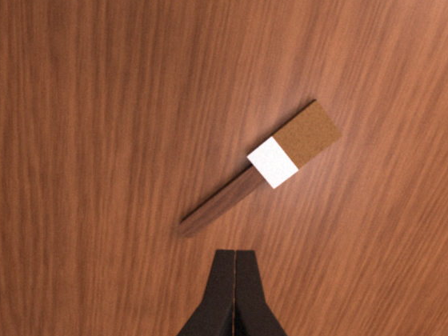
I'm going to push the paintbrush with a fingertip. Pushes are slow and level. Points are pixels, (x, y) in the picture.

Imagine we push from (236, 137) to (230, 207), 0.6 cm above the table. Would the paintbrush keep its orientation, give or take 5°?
No.
